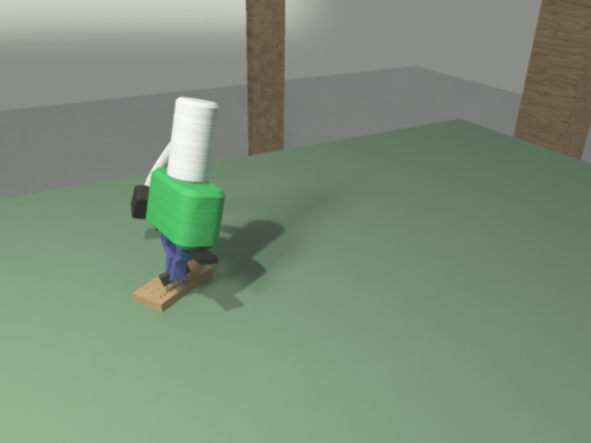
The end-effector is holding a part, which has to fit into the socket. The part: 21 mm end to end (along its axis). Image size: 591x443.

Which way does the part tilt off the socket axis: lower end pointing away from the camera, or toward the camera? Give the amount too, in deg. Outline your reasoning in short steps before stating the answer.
Lower end at [179, 283]
10 mm back along its center line: [176, 276]
If it were straight, that would be at [178, 275]
The difference has a component of 0.9 px toward the camera
At about 0.51 px/mm, that's 0.9 / 0.51 = 1.8 mm
Its top leans asin(1.8 / 10) = 10° that way, so its lower end points away from the camera
Final answer: away, 10°

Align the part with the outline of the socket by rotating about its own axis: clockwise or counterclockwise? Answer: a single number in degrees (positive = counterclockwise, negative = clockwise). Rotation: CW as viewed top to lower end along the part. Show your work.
Across its lower end, its midline runs from [167, 289] to [190, 276]
Matched to the socket, that would run from [171, 292] to [186, 274]
So it's rolled about 27° clockwise
Final answer: 27

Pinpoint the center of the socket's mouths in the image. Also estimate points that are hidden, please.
[169, 291]

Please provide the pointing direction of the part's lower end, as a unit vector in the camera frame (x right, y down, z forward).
[0.18, 0.75, 0.64]

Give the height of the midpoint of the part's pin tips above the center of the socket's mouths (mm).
6.1 mm

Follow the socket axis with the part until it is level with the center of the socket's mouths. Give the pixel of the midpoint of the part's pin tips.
[179, 287]
